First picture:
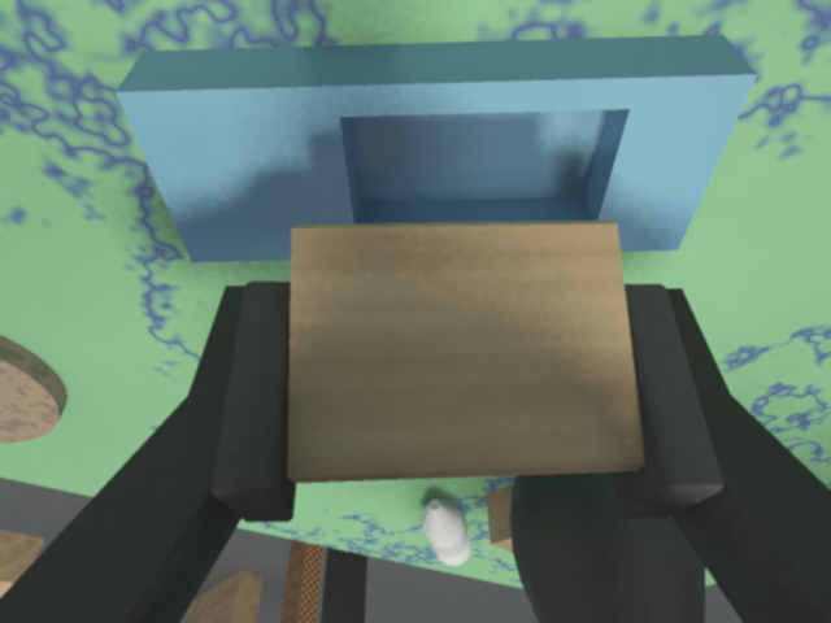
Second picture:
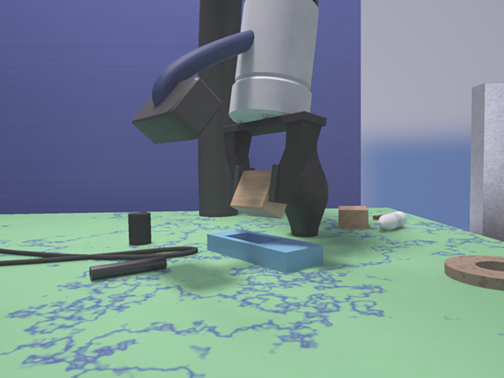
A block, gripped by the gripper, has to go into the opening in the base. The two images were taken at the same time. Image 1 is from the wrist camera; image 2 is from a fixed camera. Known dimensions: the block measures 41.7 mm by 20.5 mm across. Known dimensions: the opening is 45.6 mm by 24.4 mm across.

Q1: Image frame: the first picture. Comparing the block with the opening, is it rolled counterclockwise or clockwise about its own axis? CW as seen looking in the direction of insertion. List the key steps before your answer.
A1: Across its leading end, its midline runs from x=309, y=249 to x=583, y=244
Matched to the opening, that would run from x=310, y=251 to x=586, y=242
So it's rolled about 3° clockwise
Answer: Clockwise
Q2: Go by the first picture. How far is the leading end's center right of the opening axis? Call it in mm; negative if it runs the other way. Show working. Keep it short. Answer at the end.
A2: Leading end at x=448, y=247, opening at x=479, y=177
Gap along the axis ≈ 20.7 mm
Pushed straight in, it lands at x=442, y=163
Its miss has a component of 35.6 px left
Scale that way ≈ 5.86 px/mm
Offset = 35.6 / 5.86 = 6.1 mm
Answer: -6.1
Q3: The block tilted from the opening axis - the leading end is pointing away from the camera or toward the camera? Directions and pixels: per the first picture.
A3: Toward
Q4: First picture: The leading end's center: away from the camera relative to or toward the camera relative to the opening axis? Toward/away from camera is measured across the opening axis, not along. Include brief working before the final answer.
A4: The first picture: leading end at x=448, y=247, opening at x=479, y=177
The second picture: leading end at x=254, y=212, opening at x=252, y=237
Let g be the gap along the axis, d the offset away from the first picture's camera, and s the offset to the right in the first picture
s ≈ -6.1 mm
In the first picture it looks 9.0 mm out along the axis: 0.6 g + 0.8 d + 0.04 s = 9.0
In the second picture it looks 19.1 mm out along the axis: 0.98 g + 0.13 d + 0.13 s = 19.1
Solving: g = 20.8 mm, d = -4.1 mm
Answer: Toward
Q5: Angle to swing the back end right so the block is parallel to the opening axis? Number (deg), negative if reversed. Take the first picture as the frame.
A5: +3
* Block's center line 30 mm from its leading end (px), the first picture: x=458, y=459
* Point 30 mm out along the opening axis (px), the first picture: x=498, y=307
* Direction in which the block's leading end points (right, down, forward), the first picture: [-0.03, -0.97, 0.22]
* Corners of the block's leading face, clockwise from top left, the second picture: x=231, y=206, x=261, y=208, x=280, y=218, x=248, y=215
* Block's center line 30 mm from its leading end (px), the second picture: x=267, y=177
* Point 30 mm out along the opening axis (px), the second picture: x=252, y=199
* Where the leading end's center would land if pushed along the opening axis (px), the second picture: x=255, y=239
